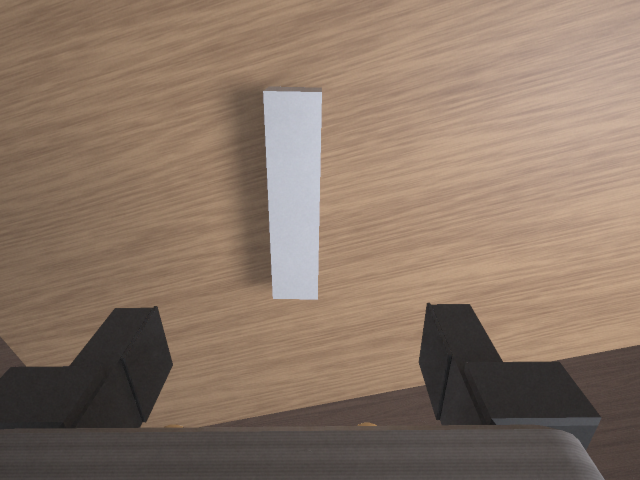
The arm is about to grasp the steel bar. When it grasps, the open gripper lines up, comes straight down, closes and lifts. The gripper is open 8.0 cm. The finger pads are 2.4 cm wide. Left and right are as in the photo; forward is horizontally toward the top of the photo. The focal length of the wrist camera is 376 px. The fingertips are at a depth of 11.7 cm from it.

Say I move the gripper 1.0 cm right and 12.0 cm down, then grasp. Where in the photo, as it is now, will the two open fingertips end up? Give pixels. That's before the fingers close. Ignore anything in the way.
(257, 197) and (391, 195)

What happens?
It's held firmly, and lifts cleanly.

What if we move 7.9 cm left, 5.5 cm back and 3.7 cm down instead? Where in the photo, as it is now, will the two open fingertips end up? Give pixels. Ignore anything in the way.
(49, 371) and (219, 369)

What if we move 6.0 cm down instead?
(214, 246) and (390, 243)

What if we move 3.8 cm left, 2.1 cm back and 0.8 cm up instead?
(50, 403) and (299, 401)

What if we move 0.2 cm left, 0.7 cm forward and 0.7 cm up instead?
(144, 334) and (422, 331)

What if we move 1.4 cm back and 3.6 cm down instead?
(204, 301) and (397, 299)

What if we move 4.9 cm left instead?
(11, 336) and (265, 333)

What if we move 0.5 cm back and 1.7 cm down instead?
(185, 314) and (409, 311)

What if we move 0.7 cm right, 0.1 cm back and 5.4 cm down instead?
(226, 254) and (408, 252)
